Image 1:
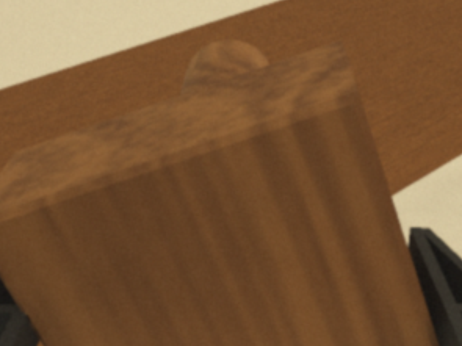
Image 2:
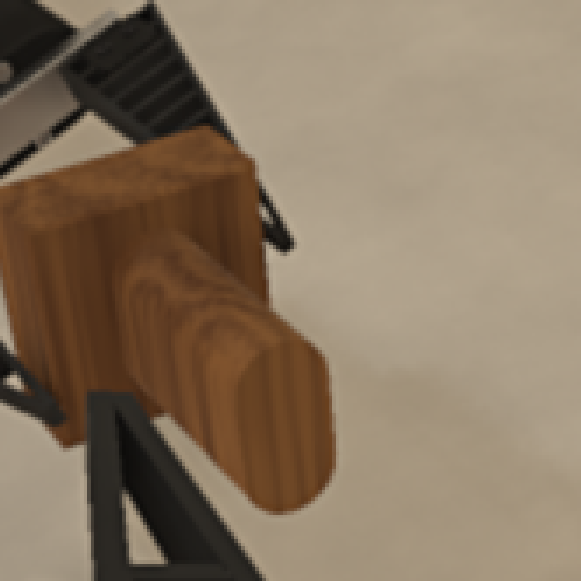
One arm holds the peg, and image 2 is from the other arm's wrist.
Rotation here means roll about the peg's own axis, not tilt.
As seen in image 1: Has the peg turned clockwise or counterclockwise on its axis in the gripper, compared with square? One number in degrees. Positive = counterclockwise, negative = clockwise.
+21.0
